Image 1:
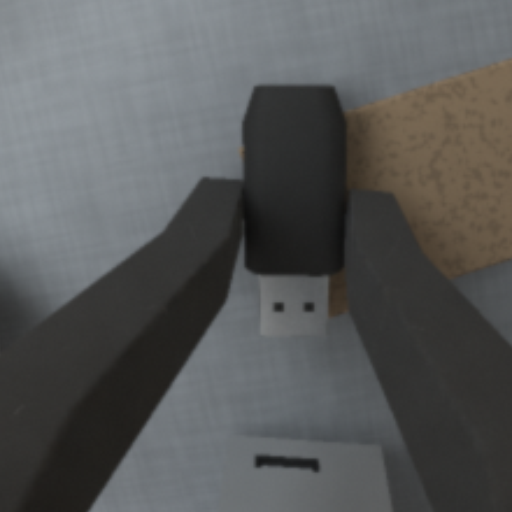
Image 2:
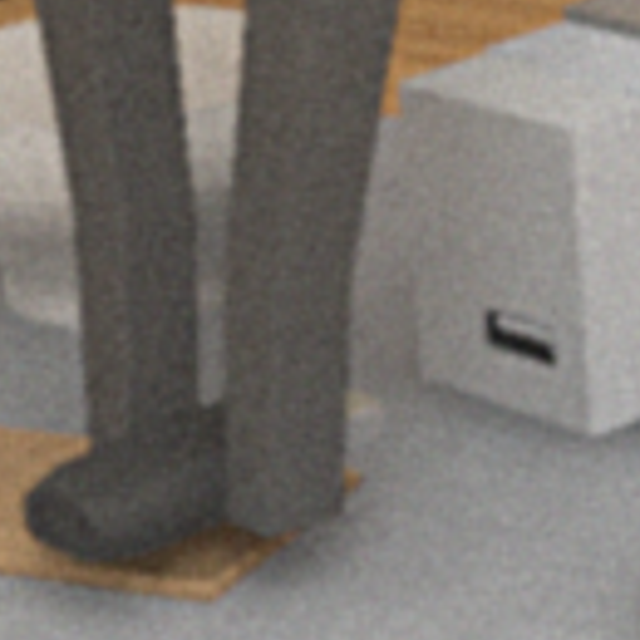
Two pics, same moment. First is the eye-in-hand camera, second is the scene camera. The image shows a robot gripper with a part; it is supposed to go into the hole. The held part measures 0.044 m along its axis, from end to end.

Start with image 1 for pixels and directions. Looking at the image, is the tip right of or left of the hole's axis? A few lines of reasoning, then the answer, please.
Tip at [294, 332], hole at [287, 463]
Gap along the axis ≈ 26.9 mm
Pushed straight in, it lands at [282, 462]
Its miss has a component of 5.0 px left
Scale that way ≈ 5.22 px/mm
Offset = 5.0 / 5.22 = 1.0 mm
Final answer: Left

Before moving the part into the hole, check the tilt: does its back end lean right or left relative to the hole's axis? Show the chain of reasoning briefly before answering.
Tip at [294, 332]
30 mm back along its center line: [294, 167]
If it were straight, that would be at [307, 167]
The difference has a component of 13.1 px left
At about 5.93 px/mm, that's 13.1 / 5.93 = 2.2 mm
Its back end leans asin(2.2 / 30) = 4° that way, so its tip points right
Final answer: Left

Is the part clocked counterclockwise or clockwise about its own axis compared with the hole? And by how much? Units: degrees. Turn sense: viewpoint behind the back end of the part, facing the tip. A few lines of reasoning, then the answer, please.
Across its tip, its midline runs from [260, 332] to [327, 333]
Matched to the hole, that would run from [260, 332] to [327, 332]
So it's rolled about 1° clockwise
Final answer: Clockwise, 1°

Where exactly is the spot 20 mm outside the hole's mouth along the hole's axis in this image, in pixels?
[296, 368]

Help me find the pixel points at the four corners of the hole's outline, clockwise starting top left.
[255, 454], [319, 459], [319, 472], [254, 467]

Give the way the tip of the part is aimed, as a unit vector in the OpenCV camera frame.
[0.02, 0.95, 0.32]

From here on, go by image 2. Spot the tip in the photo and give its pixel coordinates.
[348, 406]

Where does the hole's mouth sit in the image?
[519, 337]

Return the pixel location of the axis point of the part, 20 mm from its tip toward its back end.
[219, 459]

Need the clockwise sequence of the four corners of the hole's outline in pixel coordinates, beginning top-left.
[483, 306], [553, 329], [556, 368], [486, 345]

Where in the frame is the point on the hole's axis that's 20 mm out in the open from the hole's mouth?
[389, 385]

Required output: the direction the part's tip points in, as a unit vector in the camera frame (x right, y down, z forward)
[0.77, -0.29, 0.57]

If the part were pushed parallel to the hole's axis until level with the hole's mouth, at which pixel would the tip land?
[524, 341]

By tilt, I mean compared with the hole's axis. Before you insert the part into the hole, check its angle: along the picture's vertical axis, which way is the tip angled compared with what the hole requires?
Up

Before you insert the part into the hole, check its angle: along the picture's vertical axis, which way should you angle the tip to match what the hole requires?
Down
